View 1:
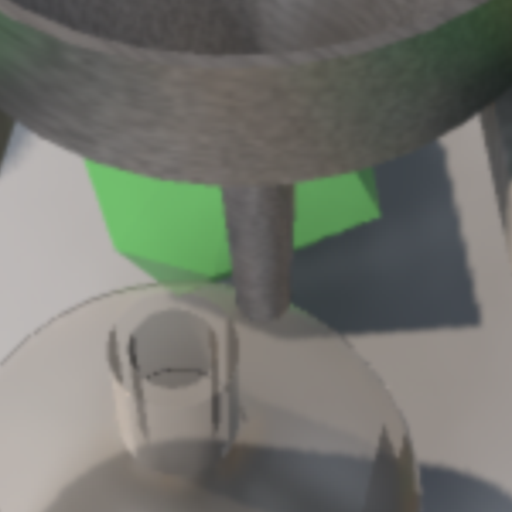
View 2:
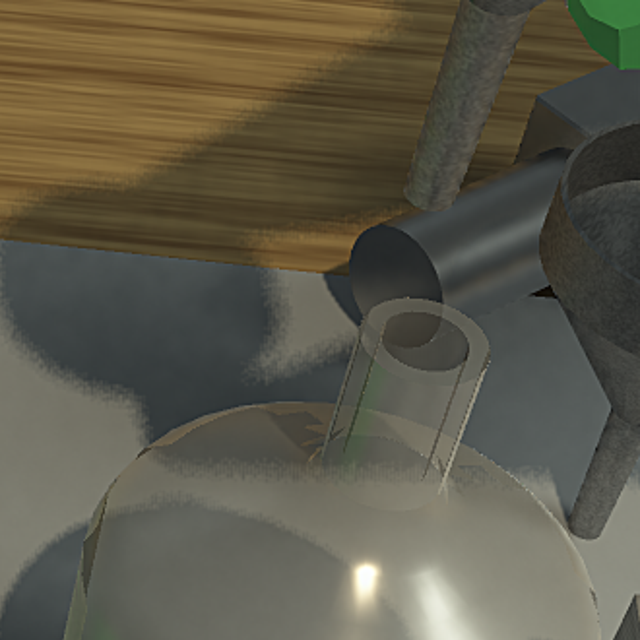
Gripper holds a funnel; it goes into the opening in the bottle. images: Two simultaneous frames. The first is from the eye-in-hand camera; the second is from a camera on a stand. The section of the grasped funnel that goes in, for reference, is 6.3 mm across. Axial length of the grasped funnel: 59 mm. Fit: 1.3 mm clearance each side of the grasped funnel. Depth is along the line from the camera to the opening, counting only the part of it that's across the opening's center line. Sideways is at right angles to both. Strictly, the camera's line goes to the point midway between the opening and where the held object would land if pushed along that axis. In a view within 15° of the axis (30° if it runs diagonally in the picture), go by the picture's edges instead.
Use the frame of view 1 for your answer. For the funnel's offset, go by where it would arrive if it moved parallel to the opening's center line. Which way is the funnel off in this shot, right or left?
It's off to the right.
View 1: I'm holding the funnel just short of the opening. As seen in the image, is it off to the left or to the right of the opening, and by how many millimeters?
To the right, 8.6 mm
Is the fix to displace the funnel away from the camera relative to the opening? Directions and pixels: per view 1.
Yes
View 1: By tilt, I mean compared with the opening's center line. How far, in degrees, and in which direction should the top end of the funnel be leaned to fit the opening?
2° to the right
